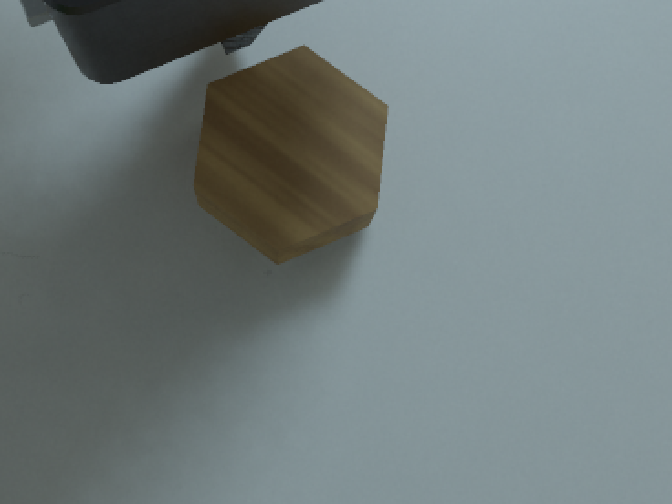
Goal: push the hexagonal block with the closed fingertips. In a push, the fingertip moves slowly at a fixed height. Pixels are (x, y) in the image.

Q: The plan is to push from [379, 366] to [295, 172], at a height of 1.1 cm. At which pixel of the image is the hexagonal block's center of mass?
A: [290, 157]

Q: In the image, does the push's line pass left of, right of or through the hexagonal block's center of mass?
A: Through it

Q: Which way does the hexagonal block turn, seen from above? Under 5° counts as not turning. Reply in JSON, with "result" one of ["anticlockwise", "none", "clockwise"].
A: {"result": "none"}
